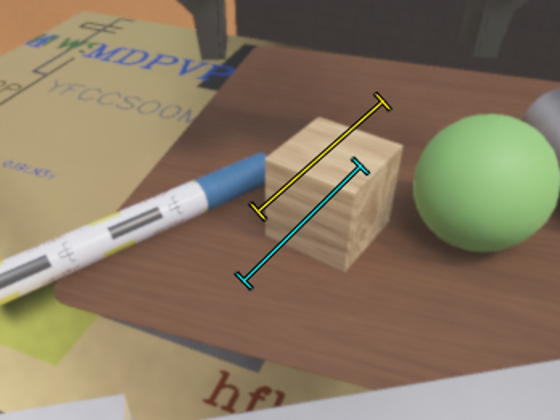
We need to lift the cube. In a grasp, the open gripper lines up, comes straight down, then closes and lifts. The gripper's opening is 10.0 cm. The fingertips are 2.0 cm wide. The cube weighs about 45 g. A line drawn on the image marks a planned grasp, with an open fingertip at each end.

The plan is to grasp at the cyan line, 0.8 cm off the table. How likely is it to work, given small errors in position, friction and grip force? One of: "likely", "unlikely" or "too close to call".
likely
